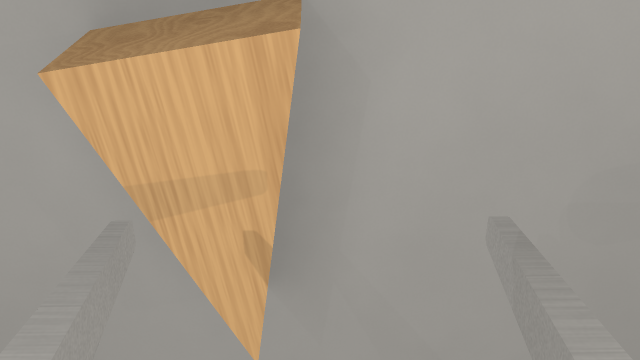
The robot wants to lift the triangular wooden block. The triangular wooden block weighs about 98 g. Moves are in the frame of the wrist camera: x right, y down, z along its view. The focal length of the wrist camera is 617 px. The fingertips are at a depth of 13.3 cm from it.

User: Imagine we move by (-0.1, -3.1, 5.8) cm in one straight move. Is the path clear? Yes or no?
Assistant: No
